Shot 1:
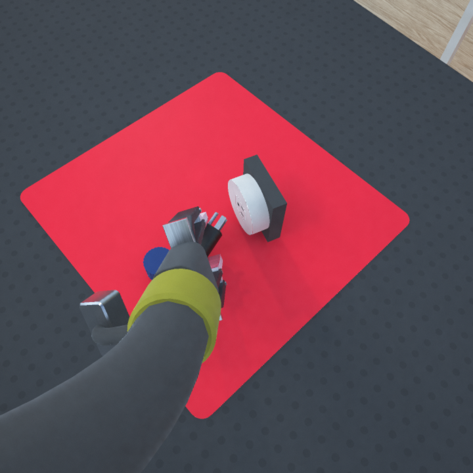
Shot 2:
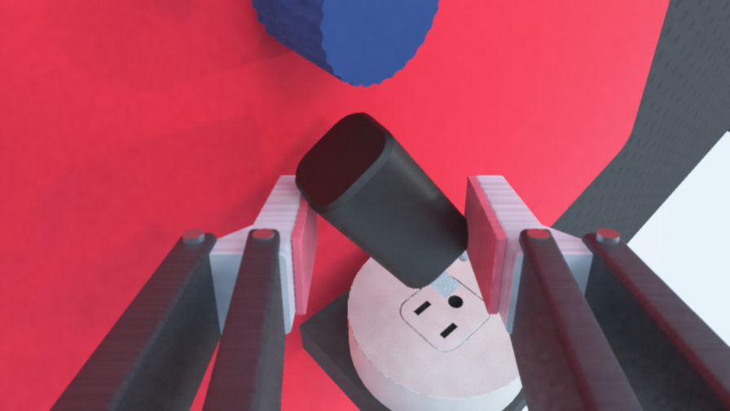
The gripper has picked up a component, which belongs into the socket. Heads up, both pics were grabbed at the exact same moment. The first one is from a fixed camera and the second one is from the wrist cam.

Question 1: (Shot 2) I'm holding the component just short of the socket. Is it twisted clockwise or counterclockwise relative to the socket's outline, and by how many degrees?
Clockwise, 13 degrees.
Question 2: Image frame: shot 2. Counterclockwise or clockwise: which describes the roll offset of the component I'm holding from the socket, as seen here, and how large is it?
Clockwise, 13°.
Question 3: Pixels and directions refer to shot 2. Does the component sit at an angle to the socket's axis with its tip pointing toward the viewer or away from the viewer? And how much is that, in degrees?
15 deg away
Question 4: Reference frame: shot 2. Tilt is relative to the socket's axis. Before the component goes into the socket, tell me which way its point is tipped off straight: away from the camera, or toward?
Away
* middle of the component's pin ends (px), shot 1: (221, 215)
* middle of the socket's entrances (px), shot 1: (240, 208)
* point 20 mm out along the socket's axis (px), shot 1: (225, 213)
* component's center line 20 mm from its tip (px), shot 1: (211, 229)
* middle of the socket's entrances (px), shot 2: (444, 310)
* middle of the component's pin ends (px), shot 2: (453, 268)
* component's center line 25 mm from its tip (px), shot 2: (414, 231)
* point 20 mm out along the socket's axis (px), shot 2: (451, 277)
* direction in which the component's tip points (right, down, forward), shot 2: [0.57, 0.52, 0.64]
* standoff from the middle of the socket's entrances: 25.1 mm
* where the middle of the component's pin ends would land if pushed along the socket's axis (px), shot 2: (445, 311)
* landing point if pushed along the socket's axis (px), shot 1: (240, 207)
